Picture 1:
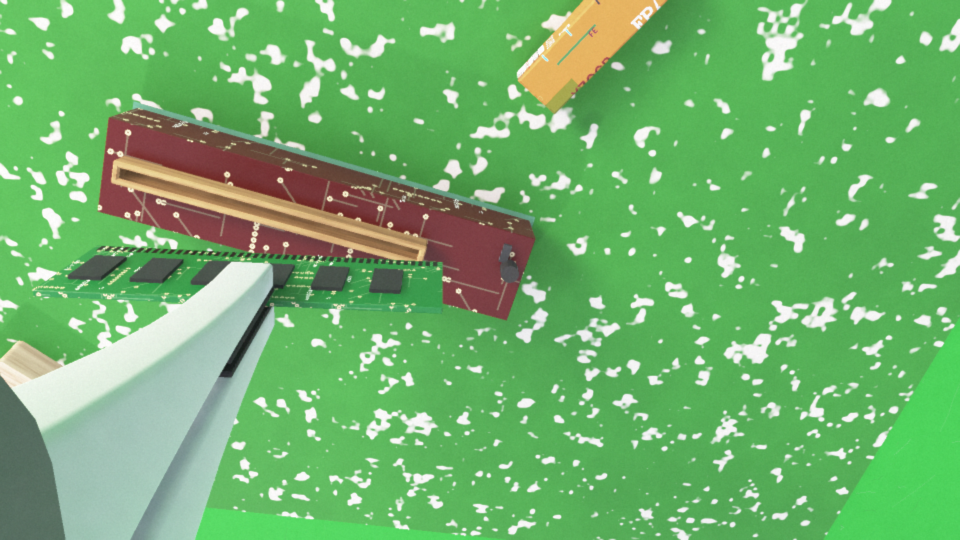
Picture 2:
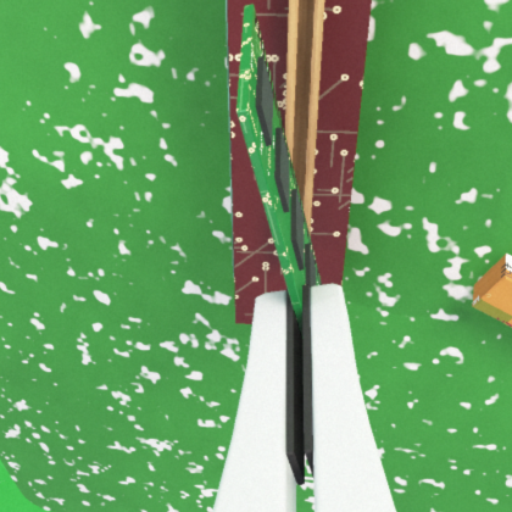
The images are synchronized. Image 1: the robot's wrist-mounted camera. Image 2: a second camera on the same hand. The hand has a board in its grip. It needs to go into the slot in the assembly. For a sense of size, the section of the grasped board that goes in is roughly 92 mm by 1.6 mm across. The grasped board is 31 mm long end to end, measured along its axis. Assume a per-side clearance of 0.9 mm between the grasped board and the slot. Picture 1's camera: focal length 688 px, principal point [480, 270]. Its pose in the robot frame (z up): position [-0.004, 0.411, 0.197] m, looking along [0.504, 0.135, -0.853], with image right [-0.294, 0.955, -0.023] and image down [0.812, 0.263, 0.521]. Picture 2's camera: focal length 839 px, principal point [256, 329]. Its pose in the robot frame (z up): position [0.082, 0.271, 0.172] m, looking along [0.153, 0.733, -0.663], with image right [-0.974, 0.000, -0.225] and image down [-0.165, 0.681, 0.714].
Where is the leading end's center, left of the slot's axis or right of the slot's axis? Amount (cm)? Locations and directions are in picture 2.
Left, 0.03 cm
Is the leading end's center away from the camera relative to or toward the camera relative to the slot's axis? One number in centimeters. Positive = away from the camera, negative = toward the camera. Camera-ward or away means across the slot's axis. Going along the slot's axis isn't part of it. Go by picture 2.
0.78
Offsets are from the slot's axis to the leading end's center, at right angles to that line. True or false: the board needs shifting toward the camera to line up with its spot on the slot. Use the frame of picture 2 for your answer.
True
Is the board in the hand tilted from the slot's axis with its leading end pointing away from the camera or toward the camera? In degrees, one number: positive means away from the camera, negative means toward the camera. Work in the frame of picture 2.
-1.0
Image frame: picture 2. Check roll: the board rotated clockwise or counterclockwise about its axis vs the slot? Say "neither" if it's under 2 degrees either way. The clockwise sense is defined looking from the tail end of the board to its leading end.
Counterclockwise
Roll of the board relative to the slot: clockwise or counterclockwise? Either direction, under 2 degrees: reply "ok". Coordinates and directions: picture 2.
Counterclockwise
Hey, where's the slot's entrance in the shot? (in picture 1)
[272, 215]
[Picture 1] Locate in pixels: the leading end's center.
[273, 256]
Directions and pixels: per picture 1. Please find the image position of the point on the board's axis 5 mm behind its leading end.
[268, 262]
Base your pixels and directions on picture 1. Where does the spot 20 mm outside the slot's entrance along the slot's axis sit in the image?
[255, 236]
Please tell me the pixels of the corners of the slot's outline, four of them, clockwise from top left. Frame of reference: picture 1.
[121, 168], [417, 250], [414, 260], [120, 179]
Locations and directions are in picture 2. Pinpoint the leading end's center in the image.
[300, 211]
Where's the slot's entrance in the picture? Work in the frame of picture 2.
[302, 97]
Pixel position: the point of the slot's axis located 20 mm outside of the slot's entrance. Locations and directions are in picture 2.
[302, 149]
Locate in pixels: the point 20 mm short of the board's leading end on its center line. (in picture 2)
[300, 278]
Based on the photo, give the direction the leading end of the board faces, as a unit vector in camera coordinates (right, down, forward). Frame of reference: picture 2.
[0.03, -0.74, 0.67]
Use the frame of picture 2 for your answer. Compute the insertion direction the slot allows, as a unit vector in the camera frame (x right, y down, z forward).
[0.04, -0.73, 0.68]
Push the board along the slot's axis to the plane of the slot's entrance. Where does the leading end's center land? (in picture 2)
[300, 127]
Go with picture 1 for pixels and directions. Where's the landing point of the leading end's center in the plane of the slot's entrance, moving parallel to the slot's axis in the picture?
[297, 222]
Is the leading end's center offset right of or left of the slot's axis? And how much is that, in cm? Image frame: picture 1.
Right, 0.74 cm
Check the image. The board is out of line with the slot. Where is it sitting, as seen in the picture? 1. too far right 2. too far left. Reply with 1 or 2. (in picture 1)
1
